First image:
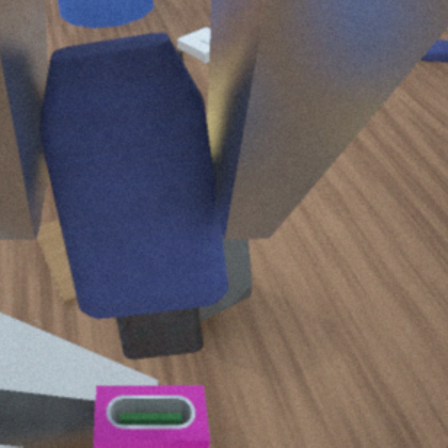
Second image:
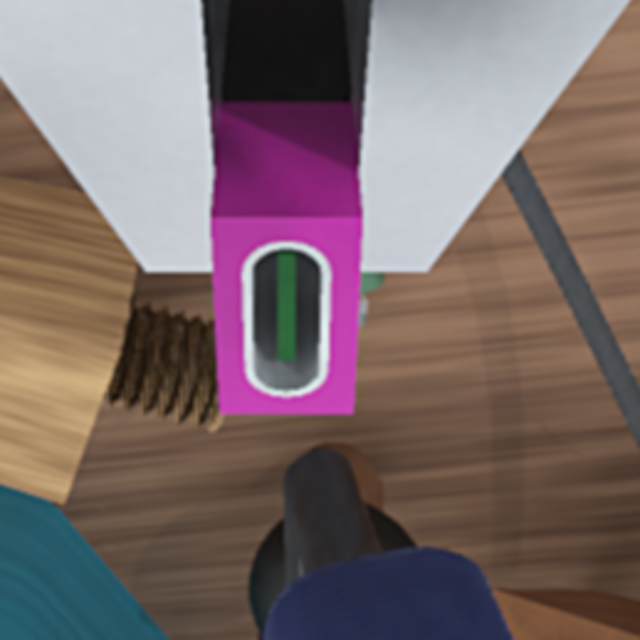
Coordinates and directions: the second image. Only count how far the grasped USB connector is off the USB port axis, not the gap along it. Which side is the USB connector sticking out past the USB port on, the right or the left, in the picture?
right

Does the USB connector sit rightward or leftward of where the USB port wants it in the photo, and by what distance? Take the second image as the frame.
Rightward, 1 mm

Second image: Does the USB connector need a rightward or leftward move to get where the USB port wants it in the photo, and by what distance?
Leftward, 1 mm

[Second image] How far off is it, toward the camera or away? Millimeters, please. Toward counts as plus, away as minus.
-1 mm

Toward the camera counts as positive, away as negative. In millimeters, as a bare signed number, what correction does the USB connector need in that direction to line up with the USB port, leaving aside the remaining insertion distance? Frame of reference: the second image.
1

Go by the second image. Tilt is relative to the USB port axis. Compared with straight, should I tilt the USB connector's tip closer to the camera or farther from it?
Closer to the camera.

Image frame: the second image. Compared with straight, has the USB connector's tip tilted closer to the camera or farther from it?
Farther from the camera.

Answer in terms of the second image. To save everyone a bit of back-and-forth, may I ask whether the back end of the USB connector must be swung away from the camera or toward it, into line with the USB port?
Away

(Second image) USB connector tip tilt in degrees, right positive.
-12

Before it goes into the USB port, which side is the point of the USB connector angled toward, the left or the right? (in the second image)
It's angled toward the left.

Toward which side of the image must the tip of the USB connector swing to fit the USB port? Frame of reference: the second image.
Right
